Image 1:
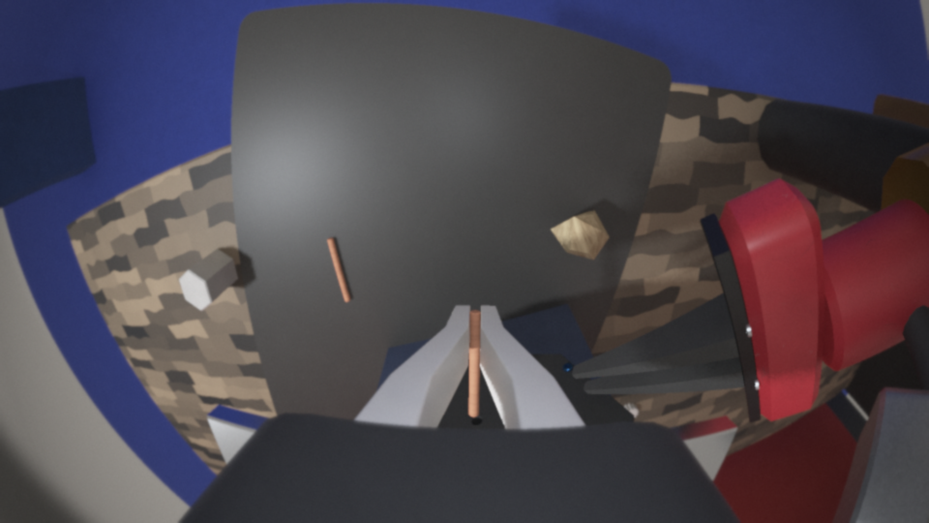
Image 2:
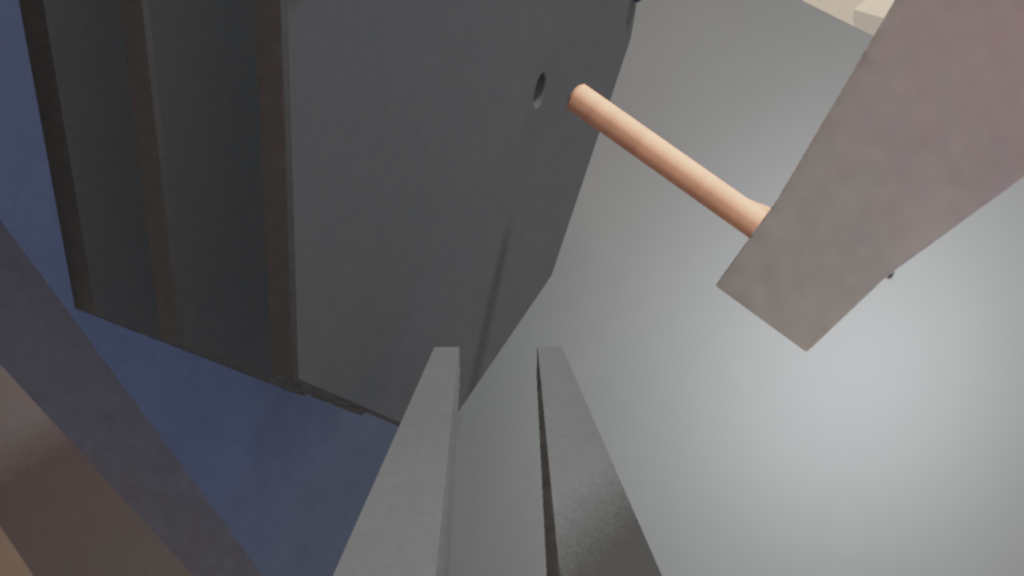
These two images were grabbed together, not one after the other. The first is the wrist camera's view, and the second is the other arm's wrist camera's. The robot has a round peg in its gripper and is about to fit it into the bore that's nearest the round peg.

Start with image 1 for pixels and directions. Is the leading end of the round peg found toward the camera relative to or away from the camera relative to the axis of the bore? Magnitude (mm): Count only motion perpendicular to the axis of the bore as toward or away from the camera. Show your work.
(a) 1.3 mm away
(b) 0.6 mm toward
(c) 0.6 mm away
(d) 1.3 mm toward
Image 1: leading end at (473, 414), bore at (477, 420)
Image 2: leading end at (573, 95), bore at (539, 90)
Let g be the gap along the axis, d the offset away from image 1's camera, and s the offset to the right in image 1
s ≈ -0.2 mm
In image 1 it looks 3.4 mm out along the axis: 0.65 g + 0.76 d = 3.4
In image 2 it looks 5.6 mm out along the axis: 0.96 g + 0.23 d - 0.14 s = 5.6
Solving: g = 6.0 mm, d = -0.6 mm
So: b

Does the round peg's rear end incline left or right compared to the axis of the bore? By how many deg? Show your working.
Leading end at (473, 414)
50 mm back along its center line: (475, 319)
If it were straight, that would be at (440, 337)
The difference has a component of 40.5 px right
At about 2.44 px/mm, that's 40.5 / 2.44 = 16.6 mm
Its rear end leans asin(16.6 / 50) = 19° that way, so its leading end points left
So: Right, 19 degrees

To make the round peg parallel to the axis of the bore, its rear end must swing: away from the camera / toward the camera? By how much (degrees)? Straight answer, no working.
Toward, 9 degrees
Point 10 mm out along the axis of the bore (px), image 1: (471, 408)
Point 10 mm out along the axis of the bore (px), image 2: (597, 103)
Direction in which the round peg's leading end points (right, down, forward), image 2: [-0.78, -0.60, 0.19]
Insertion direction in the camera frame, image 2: [-0.93, -0.27, 0.25]
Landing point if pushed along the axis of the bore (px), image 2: (539, 87)
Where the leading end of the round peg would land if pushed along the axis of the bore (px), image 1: (477, 421)
